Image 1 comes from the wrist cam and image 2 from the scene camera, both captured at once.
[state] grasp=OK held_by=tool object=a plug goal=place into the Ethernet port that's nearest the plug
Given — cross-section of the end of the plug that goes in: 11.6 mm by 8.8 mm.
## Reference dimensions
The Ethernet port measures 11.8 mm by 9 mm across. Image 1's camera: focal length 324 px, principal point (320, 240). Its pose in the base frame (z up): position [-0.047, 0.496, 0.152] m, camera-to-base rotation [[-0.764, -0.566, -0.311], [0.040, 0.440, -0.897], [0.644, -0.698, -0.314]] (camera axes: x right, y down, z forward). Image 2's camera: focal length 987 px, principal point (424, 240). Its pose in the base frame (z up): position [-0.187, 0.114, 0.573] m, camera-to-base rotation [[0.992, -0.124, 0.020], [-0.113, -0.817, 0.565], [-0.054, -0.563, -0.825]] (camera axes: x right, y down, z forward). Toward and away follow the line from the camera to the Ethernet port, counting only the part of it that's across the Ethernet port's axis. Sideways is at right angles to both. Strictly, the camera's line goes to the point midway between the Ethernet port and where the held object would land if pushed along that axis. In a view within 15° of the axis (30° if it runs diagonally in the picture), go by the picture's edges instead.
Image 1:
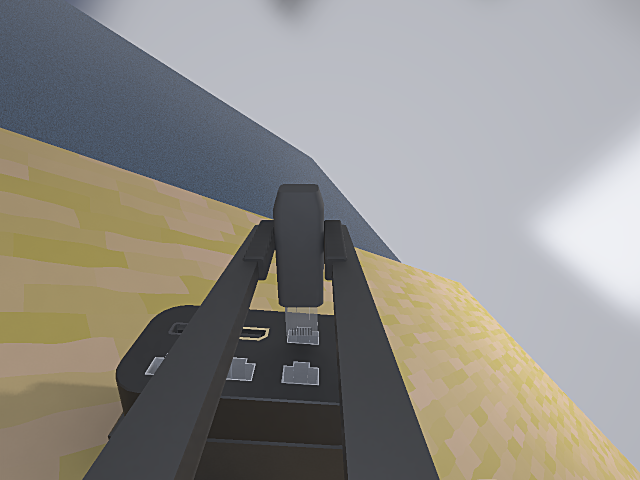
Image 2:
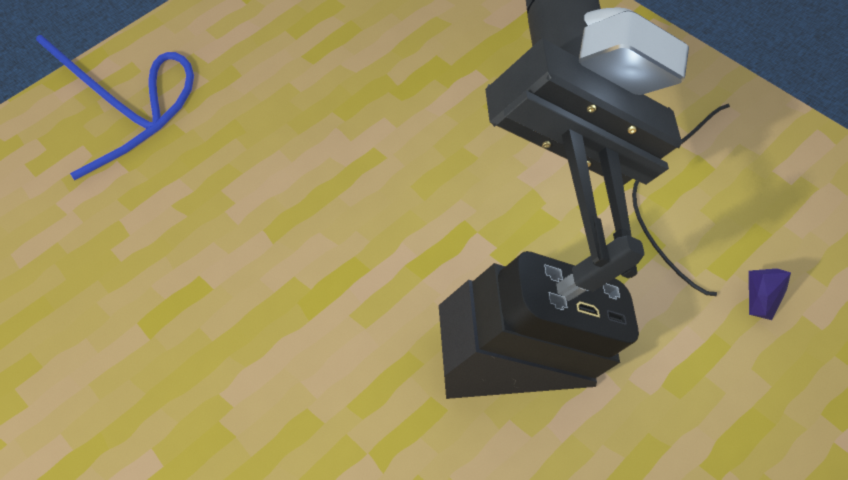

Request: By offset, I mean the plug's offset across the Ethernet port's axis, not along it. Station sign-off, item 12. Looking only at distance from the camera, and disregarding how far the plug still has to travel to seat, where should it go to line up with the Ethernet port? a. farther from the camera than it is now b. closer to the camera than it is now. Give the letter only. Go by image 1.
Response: a
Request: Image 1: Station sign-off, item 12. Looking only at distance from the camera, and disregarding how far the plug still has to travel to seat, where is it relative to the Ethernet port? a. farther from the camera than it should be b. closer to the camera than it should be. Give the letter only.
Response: b
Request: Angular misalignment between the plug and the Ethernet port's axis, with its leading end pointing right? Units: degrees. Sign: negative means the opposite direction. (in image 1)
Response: 4.9
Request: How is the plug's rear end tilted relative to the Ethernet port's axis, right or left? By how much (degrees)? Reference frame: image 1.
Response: Left, 4.9°
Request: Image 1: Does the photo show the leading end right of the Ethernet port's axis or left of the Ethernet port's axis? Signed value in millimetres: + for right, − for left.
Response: -0.5
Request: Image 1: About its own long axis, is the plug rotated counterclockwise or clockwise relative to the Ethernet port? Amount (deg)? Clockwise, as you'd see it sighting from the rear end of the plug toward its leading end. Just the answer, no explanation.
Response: 0.0°
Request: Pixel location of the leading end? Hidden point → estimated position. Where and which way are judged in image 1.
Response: (302, 330)
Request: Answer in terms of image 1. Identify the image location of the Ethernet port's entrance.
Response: (303, 337)
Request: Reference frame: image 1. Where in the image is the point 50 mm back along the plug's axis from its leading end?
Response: (299, 205)
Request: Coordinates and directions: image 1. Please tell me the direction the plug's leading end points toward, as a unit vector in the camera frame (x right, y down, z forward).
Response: [0.00, 0.91, 0.41]
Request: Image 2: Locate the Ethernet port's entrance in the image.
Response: (558, 300)
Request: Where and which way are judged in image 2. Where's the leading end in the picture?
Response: (564, 291)
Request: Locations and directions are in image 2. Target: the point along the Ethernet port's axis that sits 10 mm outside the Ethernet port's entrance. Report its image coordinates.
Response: (569, 292)
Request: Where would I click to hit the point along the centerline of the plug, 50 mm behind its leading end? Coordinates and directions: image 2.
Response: (628, 250)
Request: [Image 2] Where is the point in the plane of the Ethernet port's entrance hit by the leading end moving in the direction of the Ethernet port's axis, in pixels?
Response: (558, 296)
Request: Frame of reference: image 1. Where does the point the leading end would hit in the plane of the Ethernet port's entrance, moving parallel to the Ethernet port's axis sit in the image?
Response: (301, 341)
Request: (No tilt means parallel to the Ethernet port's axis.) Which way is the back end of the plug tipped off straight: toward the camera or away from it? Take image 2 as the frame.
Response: The back end is tipped away from the camera.
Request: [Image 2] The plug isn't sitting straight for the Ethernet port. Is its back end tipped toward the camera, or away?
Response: Away
